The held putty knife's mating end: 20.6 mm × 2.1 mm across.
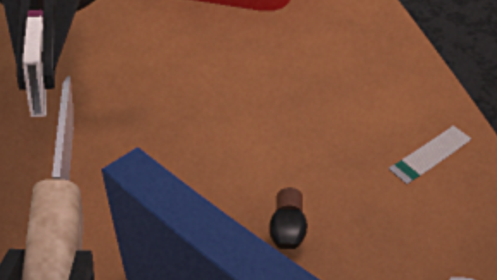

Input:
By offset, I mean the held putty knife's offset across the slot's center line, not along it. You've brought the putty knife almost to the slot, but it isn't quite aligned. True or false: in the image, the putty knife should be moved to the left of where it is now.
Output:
True
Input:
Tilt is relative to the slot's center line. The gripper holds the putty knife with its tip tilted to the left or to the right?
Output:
The tip is tilted to the right.
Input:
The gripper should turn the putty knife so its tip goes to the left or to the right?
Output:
So the tip goes to the left.
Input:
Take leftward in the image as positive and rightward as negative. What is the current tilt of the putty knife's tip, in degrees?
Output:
-5°
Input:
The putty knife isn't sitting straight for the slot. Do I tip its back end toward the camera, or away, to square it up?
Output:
Toward
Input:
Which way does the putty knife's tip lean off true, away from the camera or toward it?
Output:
Toward
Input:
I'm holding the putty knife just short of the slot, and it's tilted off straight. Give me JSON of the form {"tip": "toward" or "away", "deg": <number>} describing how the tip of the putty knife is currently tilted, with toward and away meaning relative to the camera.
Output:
{"tip": "toward", "deg": 5}
